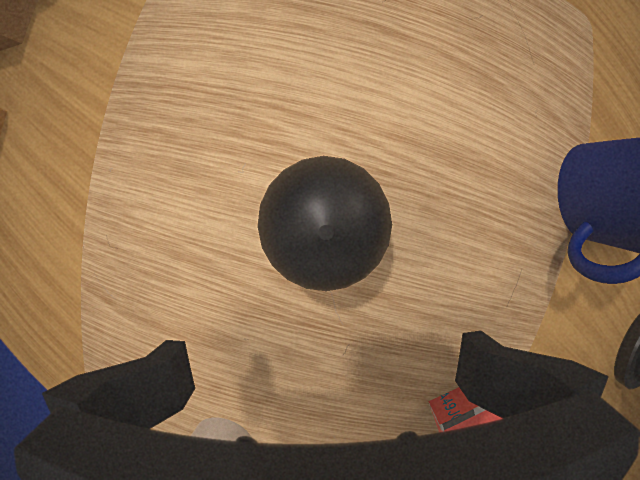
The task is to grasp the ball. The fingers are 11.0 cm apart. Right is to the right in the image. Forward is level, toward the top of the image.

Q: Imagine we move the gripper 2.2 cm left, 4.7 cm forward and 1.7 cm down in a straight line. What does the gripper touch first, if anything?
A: Nothing
